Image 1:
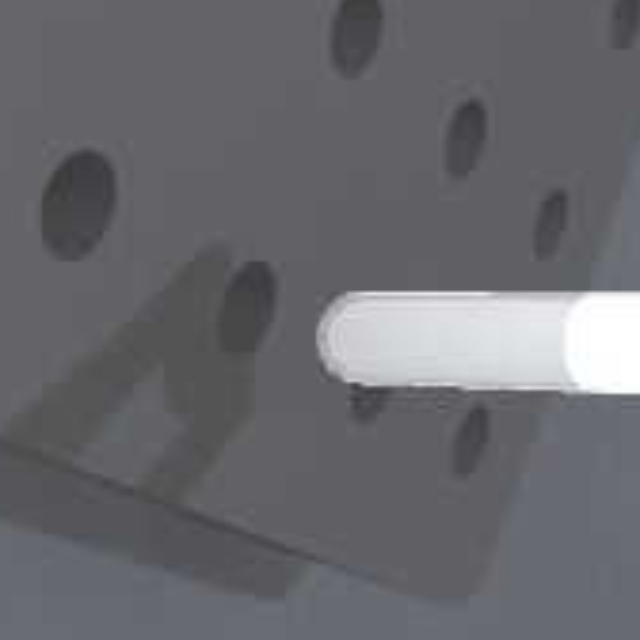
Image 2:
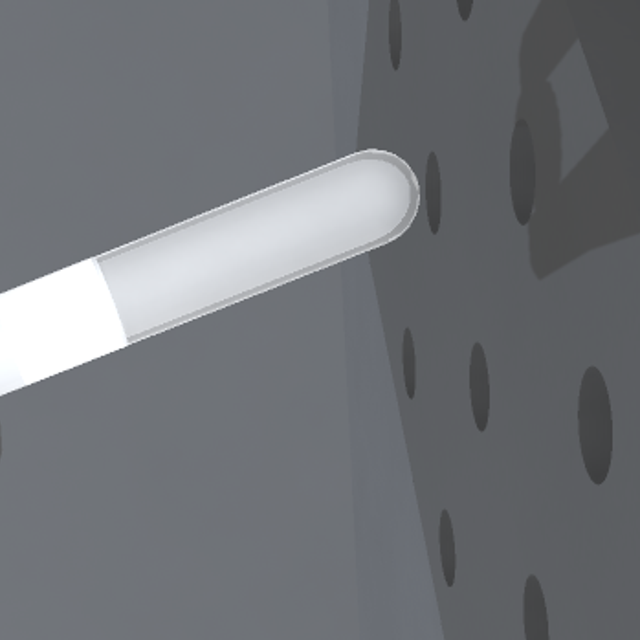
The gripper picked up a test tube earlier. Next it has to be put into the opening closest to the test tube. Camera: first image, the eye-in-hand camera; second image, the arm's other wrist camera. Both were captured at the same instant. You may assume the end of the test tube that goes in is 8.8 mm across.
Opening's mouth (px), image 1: (248, 308)
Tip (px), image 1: (329, 336)
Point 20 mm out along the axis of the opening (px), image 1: (425, 359)
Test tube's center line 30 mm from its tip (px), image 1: (593, 342)
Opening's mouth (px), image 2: (522, 172)
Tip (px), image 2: (415, 180)
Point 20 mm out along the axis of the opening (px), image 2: (302, 191)
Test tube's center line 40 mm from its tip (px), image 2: (11, 340)
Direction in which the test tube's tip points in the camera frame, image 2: [0.93, -0.36, -0.08]
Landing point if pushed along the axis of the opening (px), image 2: (523, 171)
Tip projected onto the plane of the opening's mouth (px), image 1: (243, 311)

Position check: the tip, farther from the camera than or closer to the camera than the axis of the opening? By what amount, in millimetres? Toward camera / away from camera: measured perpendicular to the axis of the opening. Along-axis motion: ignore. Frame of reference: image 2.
Closer, 1 mm

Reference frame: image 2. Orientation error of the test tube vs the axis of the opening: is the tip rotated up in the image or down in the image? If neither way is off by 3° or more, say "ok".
Up

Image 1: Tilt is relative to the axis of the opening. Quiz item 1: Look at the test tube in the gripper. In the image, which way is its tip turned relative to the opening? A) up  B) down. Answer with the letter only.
B

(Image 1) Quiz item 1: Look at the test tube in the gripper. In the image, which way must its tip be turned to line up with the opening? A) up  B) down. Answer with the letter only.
A

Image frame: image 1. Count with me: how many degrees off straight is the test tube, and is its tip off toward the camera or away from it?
12 degrees, away from the camera.

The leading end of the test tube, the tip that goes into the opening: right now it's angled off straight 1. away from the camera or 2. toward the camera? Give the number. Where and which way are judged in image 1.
1
